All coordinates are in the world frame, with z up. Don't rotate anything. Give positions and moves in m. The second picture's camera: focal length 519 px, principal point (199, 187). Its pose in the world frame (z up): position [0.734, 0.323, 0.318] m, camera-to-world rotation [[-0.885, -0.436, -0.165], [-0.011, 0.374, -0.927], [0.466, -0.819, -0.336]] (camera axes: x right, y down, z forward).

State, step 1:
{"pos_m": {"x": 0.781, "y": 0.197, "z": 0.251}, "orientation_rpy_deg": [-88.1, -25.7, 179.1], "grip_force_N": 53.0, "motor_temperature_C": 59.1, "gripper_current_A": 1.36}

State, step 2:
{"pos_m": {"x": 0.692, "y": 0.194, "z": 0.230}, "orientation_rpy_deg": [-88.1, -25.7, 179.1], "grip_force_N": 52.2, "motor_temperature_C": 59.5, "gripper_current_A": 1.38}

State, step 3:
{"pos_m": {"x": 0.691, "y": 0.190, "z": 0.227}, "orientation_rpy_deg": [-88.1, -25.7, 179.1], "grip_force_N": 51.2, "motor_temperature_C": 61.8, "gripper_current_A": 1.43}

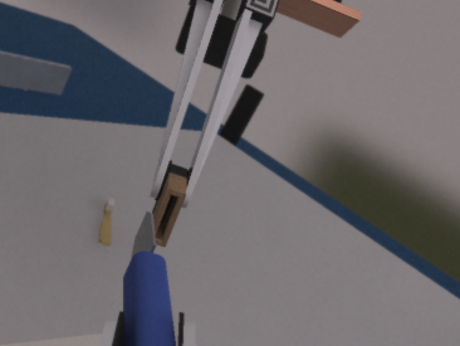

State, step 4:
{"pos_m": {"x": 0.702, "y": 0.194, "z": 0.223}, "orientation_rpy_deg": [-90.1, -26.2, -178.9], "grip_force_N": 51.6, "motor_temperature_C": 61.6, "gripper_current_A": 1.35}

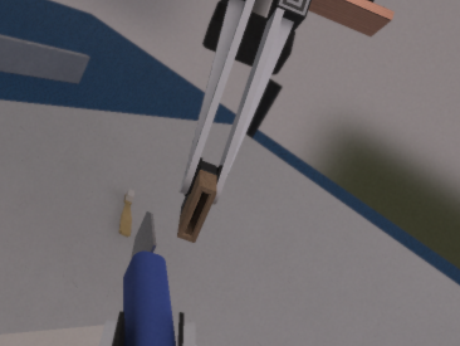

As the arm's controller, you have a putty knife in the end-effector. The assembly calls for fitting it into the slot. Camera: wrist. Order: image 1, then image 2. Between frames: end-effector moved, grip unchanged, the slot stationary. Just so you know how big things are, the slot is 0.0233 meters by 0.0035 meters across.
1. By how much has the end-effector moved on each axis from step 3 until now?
{"x": 0.011, "y": 0.004, "z": -0.004}
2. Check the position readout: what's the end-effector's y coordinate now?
0.194 m
